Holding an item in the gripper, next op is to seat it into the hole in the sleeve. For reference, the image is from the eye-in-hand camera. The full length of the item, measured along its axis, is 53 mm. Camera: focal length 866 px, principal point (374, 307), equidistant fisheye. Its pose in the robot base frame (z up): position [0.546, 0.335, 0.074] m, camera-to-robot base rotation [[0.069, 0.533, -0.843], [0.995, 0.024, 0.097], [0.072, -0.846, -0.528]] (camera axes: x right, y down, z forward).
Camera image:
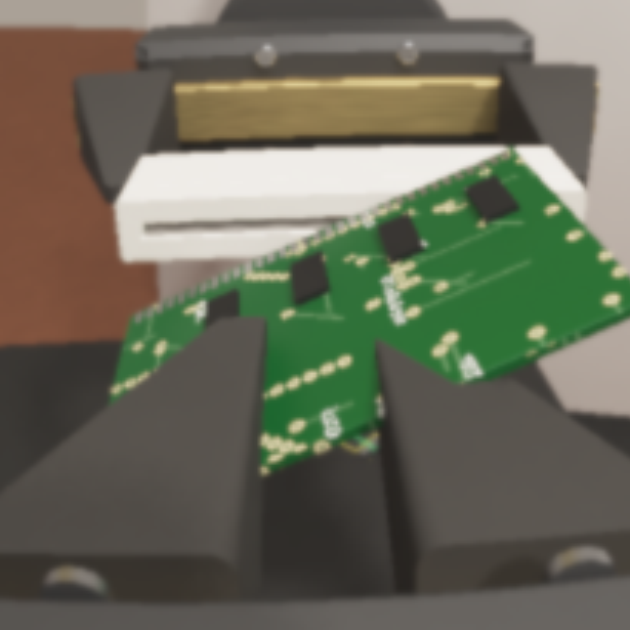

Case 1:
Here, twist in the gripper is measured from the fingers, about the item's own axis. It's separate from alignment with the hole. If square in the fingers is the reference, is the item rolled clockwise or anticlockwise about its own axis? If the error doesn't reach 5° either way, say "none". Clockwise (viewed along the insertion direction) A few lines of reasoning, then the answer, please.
Across its leading end, its midline runs from (139, 316) to (506, 153)
Square in the fingers, that would run from (115, 247) to (517, 226)
So it's rolled about 23° anticlockwise
Final answer: anticlockwise

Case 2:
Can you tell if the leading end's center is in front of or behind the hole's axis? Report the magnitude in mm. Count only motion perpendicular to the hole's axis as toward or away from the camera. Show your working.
Leading end at (318, 235), hole at (354, 223)
Gap along the axis ≈ 1.9 mm
Pushed straight in, it lands at (318, 230)
Its miss has a component of 4.2 px away from the viewer
Scale that way ≈ 5.74 px/mm
Offset = 4.2 / 5.74 = 0.7 mm
Final answer: 0.7 mm behind

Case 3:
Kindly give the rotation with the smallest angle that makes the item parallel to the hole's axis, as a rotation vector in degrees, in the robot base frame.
[0, 0, -3]

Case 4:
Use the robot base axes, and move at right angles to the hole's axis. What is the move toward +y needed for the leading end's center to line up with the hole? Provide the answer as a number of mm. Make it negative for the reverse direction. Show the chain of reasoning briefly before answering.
Move to the right ≈ 5.8 mm, along [-0.01, 0.99, 0.13]
Move away from the viewer ≈ -0.7 mm, along [0.08, 0.13, -0.99]
y: 5.8 × 0.99 + -0.7 × 0.13 = 5.7 mm
Final answer: 5.7

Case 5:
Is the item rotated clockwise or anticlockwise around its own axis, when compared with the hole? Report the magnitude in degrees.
23° anticlockwise

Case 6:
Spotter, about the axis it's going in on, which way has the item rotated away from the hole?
Counterclockwise

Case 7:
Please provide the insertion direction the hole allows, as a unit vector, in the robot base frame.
[-1.00, 0.00, -0.08]

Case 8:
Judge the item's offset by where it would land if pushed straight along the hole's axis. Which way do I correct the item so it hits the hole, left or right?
right

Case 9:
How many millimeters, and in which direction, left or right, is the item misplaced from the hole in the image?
5.8 mm, left

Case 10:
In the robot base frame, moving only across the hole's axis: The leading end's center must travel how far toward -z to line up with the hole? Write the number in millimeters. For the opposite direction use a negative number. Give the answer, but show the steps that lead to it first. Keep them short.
Move to the right ≈ 5.8 mm, along [-0.01, 0.99, 0.13]
Move away from the viewer ≈ -0.7 mm, along [0.08, 0.13, -0.99]
z: 5.8 × 0.13 + -0.7 × -0.99 = 1.4 mm
Final answer: -1.4

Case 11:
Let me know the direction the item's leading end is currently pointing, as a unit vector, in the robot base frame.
[-1.00, -0.05, -0.08]

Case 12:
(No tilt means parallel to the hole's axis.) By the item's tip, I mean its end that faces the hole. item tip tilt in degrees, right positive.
-3

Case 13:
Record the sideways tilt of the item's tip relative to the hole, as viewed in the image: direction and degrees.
Left, 3°

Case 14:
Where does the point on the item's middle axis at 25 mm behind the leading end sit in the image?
(331, 307)

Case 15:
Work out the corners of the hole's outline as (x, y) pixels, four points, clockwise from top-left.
(145, 224), (557, 212), (556, 225), (147, 237)

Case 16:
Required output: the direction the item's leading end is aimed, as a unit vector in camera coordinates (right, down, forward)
[-0.13, -0.46, 0.88]

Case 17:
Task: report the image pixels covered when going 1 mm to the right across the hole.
6.2

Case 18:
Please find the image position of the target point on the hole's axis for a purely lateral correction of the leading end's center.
(354, 227)
